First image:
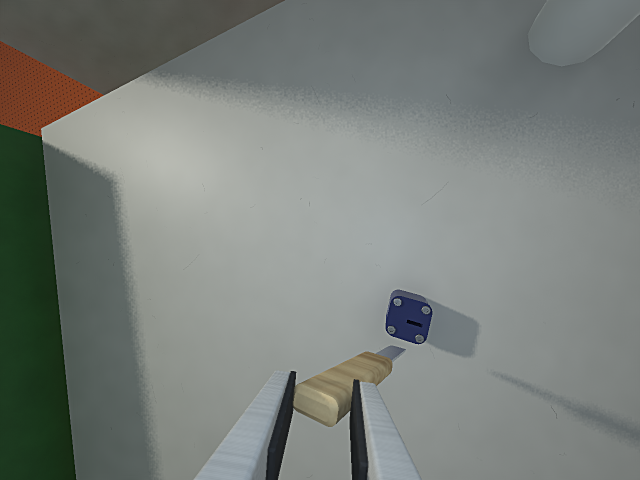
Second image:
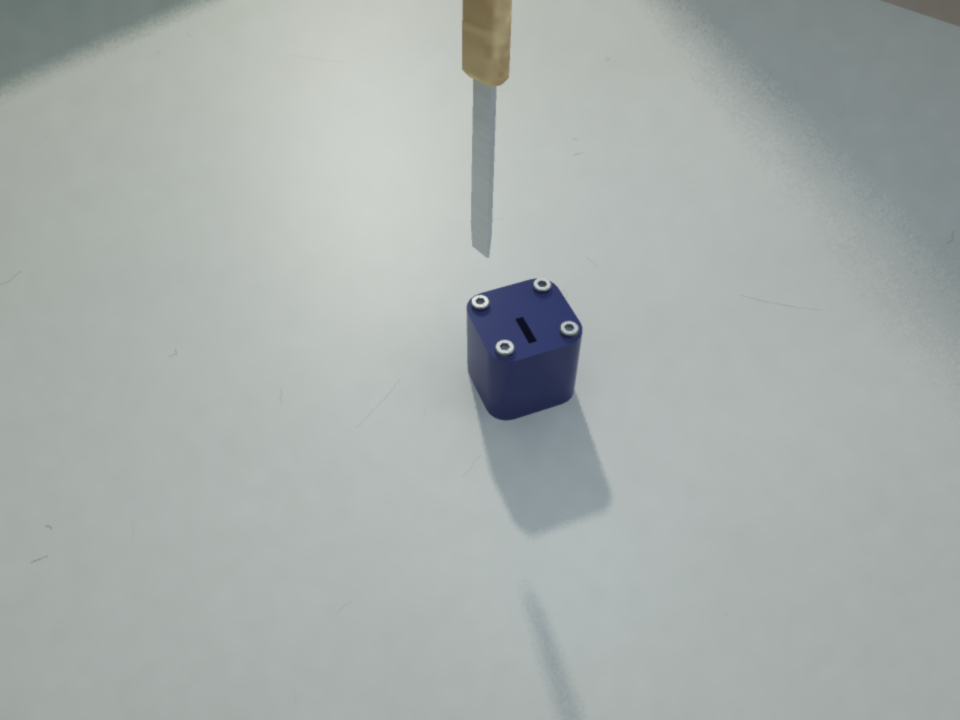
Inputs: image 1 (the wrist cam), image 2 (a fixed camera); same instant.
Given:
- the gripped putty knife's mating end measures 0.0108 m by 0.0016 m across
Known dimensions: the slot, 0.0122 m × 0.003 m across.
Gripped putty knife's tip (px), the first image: [398, 347]
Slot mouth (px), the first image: [414, 323]
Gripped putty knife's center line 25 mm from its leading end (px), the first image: [390, 353]
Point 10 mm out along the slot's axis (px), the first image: [415, 327]
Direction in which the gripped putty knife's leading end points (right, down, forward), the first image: [0.48, 0.24, 0.84]
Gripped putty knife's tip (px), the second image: [480, 251]
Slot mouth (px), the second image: [525, 329]
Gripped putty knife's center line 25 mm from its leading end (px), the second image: [482, 175]
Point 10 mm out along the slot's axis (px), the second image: [527, 309]
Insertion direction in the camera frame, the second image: [0.00, 0.65, 0.76]
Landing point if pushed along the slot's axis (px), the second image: [480, 317]
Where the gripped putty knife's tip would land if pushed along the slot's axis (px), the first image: [397, 334]
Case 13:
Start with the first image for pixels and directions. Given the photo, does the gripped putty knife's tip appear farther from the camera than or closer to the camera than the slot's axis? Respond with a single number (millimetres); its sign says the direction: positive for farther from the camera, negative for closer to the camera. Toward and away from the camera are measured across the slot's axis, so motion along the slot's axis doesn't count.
+8
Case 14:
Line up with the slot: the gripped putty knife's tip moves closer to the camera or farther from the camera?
Closer
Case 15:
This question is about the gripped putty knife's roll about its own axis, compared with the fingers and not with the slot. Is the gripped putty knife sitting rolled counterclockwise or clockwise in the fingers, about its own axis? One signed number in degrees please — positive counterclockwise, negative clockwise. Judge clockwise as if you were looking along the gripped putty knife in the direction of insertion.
-4.1
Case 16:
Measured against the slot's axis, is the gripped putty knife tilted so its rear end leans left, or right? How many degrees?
11.4° left
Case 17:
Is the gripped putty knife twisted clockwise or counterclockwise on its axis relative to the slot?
Counterclockwise
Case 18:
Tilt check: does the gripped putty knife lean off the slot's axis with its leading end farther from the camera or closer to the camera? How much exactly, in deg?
12.6° farther
